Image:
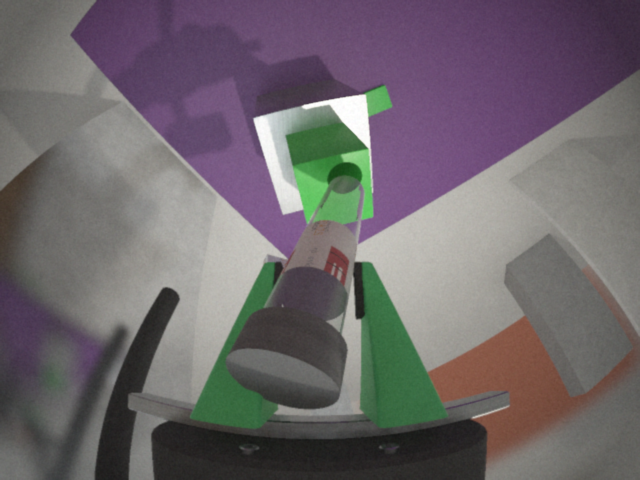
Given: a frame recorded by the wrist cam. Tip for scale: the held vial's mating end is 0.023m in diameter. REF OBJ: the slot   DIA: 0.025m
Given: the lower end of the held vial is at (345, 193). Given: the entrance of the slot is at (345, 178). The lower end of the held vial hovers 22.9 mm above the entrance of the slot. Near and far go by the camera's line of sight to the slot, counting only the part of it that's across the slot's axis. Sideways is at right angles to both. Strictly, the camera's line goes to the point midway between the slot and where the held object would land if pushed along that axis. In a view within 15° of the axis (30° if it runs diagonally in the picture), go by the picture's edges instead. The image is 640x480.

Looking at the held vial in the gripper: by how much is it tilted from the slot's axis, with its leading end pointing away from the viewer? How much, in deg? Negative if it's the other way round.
21
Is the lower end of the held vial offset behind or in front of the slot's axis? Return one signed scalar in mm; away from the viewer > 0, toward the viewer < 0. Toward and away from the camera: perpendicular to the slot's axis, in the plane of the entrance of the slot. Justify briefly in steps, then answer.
Leading end at (345, 193), slot at (345, 178)
Gap along the axis ≈ 22.9 mm
Pushed straight in, it lands at (336, 175)
Its miss has a component of 6.0 px toward the viewer
Scale that way ≈ 1.25 px/mm
Offset = 6.0 / 1.25 = 4.8 mm
=> -4.8
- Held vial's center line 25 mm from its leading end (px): (340, 209)
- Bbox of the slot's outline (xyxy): [327, 162, 362, 193]
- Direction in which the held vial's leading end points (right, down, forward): [0.20, -0.50, 0.84]
